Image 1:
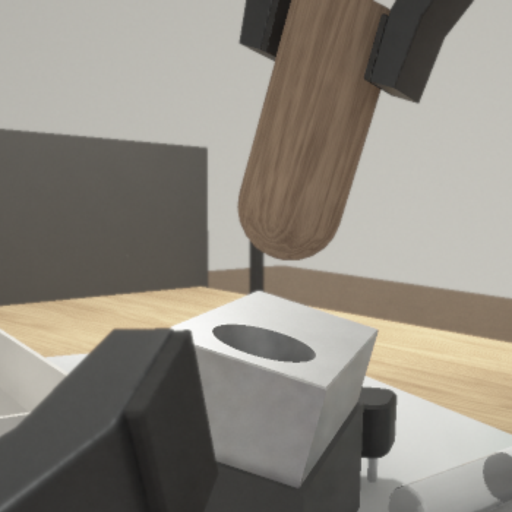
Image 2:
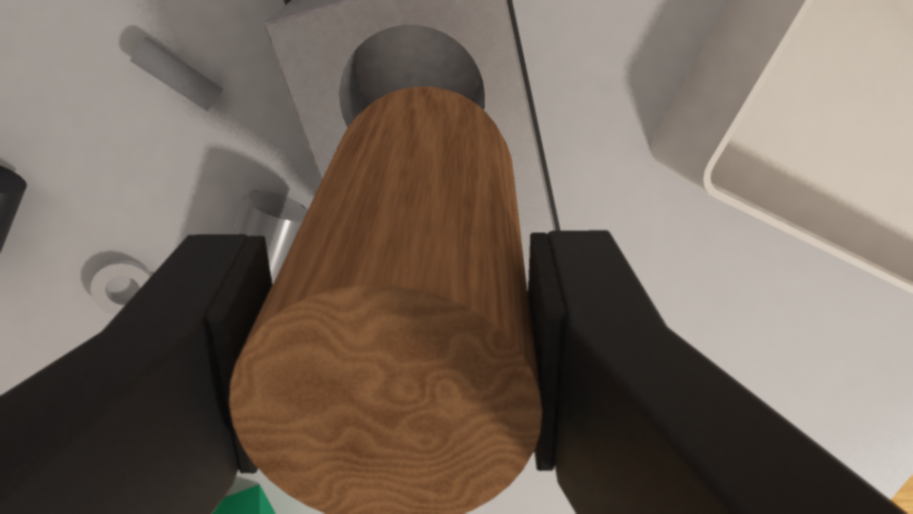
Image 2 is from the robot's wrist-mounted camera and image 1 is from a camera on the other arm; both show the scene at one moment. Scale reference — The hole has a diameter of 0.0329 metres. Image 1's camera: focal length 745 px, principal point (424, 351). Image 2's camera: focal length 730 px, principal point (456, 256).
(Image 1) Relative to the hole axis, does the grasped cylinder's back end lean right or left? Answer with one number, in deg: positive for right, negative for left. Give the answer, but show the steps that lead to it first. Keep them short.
Tip at (276, 256)
50 mm back along its center line: (322, 96)
If it were straight, that would be at (318, 94)
The difference has a component of 4.8 px right
At about 3.47 px/mm, that's 4.8 / 3.47 = 1.4 mm
Its back end leans asin(1.4 / 50) = 2° that way, so its tip points left
=> 2
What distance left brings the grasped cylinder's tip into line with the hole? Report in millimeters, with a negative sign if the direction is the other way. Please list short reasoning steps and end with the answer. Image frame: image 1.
Tip at (276, 256), hole at (265, 342)
Gap along the axis ≈ 26.7 mm
Pushed straight in, it lands at (255, 336)
Its miss has a component of 10.3 px left
Scale that way ≈ 3.23 px/mm
Offset = 10.3 / 3.23 = 3.2 mm
=> -3.2
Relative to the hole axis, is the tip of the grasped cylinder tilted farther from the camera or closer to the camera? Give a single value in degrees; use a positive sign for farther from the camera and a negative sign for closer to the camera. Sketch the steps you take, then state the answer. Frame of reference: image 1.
If it were straight, the grasped cylinder would be seen about 80° from end-on
It's seen about 81° from end-on
Its back end leans 81 - 80 = 1° farther from the camera, so its tip points closer to the camera
=> -1
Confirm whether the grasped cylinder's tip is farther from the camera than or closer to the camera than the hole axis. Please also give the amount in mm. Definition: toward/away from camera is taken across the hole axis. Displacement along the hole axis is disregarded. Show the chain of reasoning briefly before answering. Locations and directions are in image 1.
Image 1: tip at (276, 256), hole at (265, 342)
Image 2: tip at (428, 147), hole at (412, 99)
Let g be the gap along the axis, d the offset away from image 1's camera, and s the offset to the right in image 1
s ≈ -3.2 mm
In image 1 it looks 26.7 mm out along the axis: 0.96 g + 0.28 d = 26.7
In image 2 it looks 4.9 mm across the axis (right is positive): 0.66 d - 0.75 s = 4.9
Solving: g = 26.7 mm, d = 3.8 mm
=> 3.8 mm farther
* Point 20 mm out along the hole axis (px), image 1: (280, 282)
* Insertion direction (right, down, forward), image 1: [-0.29, 0.93, 0.23]
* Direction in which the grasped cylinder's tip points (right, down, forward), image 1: [-0.32, 0.92, 0.22]
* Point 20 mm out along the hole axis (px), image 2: (406, 127)
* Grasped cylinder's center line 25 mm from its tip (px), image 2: (420, 201)
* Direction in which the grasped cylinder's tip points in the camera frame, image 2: [0.02, -0.49, 0.87]
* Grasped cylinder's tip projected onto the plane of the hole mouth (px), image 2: (432, 107)
